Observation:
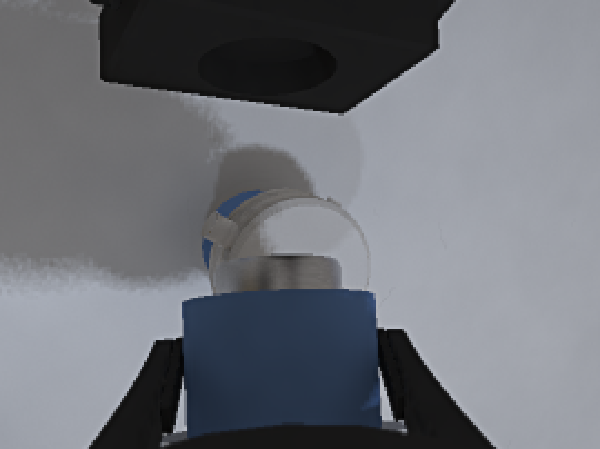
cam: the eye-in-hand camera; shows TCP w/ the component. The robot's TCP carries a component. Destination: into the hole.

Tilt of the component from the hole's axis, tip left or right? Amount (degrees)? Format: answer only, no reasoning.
0.0°

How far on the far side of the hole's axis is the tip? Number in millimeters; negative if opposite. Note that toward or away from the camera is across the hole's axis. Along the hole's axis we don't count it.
6

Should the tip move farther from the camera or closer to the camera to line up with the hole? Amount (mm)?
closer, 6 mm

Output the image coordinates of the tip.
[277, 264]

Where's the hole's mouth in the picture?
[267, 69]

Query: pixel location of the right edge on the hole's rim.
[336, 67]

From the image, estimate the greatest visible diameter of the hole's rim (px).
139 px

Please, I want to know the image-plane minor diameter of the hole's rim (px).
58 px

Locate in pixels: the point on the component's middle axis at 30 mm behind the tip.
[283, 396]

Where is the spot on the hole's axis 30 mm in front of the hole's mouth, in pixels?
[273, 199]

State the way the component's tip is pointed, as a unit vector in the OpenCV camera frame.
[-0.05, -0.99, 0.09]

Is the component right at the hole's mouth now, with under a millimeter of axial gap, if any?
no

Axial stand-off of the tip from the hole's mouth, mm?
44 mm

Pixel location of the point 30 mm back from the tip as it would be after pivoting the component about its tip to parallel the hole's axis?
[283, 396]

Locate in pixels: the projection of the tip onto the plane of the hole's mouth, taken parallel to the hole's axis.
[269, 79]
